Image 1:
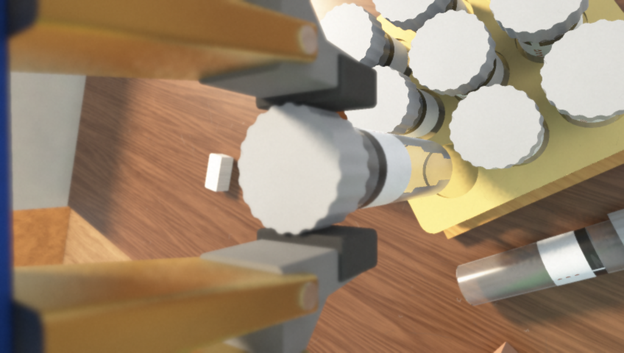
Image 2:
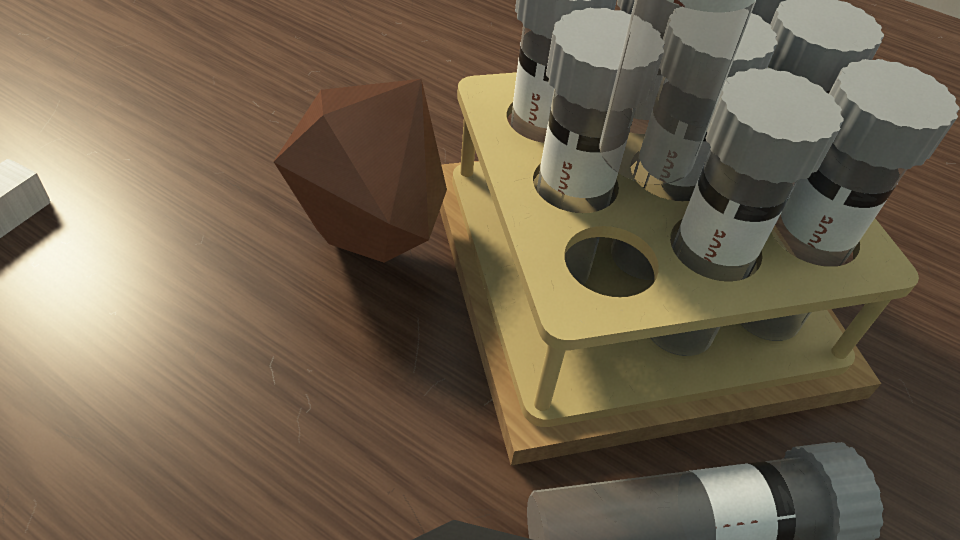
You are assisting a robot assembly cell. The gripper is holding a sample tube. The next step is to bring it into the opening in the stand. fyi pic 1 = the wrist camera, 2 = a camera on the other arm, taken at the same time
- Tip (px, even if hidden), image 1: (424, 168)
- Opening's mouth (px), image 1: (449, 171)
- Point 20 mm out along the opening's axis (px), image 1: (436, 171)
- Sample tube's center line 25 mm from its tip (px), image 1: (400, 168)
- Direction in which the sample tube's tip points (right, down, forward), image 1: [0.57, -0.02, 0.82]
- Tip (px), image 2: (645, 155)
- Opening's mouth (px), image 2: (611, 260)
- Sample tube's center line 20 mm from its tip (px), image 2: (667, 85)
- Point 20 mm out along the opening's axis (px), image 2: (627, 209)
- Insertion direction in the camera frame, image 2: [-0.07, 0.65, 0.75]
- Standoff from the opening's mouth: 3.7 cm
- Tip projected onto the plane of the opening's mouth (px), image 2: (614, 257)
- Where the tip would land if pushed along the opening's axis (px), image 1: (450, 168)
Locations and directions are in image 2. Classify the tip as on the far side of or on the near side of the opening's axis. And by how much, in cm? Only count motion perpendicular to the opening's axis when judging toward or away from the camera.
0.1 cm to the far side
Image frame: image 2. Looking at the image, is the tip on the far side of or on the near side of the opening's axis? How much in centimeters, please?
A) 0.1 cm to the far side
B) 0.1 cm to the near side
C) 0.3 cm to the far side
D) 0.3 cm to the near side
A
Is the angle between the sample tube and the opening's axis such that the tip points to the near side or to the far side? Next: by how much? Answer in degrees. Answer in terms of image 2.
0°
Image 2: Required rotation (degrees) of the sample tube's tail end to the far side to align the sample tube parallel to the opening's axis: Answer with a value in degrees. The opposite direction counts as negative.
0
